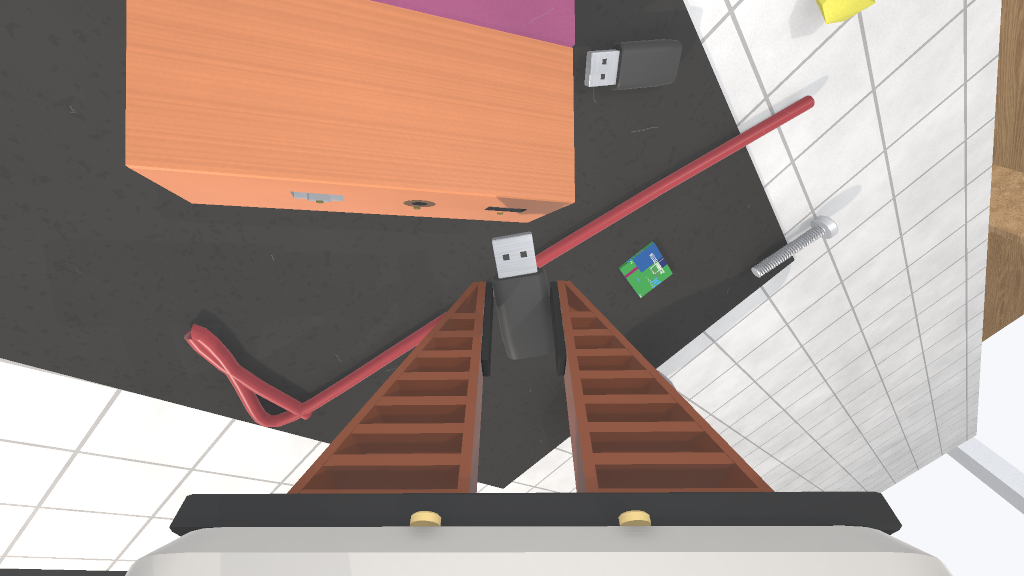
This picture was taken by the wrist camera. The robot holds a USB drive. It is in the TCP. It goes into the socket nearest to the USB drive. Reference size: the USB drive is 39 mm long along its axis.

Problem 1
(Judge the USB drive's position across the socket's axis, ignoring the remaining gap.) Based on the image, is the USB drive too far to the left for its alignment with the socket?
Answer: No

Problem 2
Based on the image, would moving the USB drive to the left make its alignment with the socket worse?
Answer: No

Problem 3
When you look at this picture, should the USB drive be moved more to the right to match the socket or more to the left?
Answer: left

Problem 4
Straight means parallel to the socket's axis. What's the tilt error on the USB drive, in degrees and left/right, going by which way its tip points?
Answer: 9° left

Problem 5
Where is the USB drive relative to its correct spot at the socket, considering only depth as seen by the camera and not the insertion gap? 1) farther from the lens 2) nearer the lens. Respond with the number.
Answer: 2

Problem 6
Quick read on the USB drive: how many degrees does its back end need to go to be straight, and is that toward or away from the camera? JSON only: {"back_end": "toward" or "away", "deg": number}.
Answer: {"back_end": "toward", "deg": 18}
